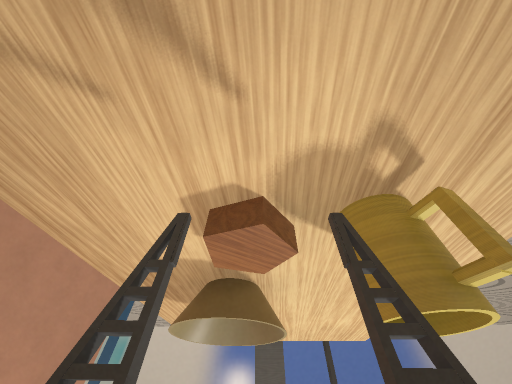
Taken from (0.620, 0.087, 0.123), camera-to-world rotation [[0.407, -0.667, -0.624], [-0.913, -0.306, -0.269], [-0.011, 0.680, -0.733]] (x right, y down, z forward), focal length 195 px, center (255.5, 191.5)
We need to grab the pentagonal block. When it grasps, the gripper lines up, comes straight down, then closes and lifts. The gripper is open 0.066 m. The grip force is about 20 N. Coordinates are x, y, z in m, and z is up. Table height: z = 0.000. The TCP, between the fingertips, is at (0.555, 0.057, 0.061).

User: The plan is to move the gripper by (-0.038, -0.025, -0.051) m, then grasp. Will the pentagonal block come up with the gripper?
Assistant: No

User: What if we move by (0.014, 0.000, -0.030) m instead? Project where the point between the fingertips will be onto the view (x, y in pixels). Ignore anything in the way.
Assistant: (270, 157)

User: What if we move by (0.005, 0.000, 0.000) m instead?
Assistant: (263, 209)

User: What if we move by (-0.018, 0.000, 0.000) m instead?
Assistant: (245, 235)

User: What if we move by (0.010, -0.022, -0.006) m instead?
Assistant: (307, 206)
